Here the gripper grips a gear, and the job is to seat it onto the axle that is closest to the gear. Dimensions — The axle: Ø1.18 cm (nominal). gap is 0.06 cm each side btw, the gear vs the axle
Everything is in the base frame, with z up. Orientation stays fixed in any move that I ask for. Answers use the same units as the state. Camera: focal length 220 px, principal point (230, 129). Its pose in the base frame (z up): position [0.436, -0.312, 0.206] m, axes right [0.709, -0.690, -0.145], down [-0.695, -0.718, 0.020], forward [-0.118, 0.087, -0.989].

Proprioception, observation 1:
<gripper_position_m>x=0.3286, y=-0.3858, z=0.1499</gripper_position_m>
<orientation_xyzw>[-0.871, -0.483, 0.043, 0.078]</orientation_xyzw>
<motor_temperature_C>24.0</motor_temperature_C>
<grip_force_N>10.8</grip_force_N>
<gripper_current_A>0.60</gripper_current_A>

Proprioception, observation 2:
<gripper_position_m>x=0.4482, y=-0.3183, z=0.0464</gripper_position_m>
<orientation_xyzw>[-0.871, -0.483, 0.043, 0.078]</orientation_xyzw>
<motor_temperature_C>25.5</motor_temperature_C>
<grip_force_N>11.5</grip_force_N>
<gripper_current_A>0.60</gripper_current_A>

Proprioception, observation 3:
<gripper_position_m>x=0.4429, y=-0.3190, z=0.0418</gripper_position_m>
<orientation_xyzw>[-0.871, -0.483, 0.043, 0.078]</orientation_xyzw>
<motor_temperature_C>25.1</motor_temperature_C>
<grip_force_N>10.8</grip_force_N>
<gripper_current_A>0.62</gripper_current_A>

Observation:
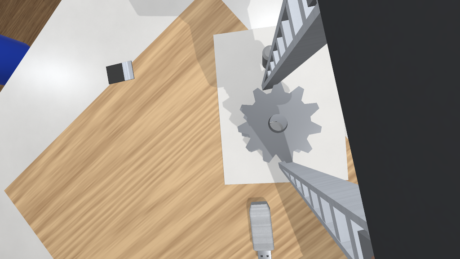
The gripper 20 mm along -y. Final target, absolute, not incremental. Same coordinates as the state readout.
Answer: x=0.4429, y=-0.3390, z=0.0418

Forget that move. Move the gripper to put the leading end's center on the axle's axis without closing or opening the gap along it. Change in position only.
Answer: x=-0.0050, y=-0.0028, z=0.0000
